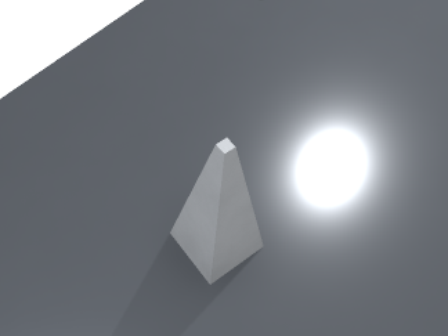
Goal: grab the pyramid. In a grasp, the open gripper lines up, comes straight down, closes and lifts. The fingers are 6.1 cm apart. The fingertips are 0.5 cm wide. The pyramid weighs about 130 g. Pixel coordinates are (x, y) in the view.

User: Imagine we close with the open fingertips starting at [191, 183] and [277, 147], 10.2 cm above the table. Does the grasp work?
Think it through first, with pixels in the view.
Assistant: Way in: clear.
The fingers overlap it by 2.9 cm from their tips.
Width at the pads: 1.9 cm
Once gripped, the pads press on it about 15° from head-on.
Weight: about 130 g
Center of mass: [218, 217], 0.2 cm horizontally from the middle of where it's gripped
The pads can hold that.
Answer: Yes
